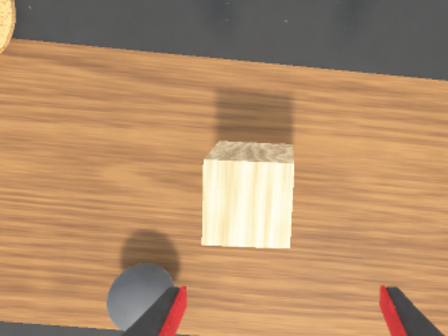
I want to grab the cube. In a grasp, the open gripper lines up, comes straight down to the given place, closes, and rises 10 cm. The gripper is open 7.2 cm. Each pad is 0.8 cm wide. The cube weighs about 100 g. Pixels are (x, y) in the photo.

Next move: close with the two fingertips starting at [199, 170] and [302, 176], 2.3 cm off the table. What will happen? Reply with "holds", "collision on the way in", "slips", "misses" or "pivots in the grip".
holds
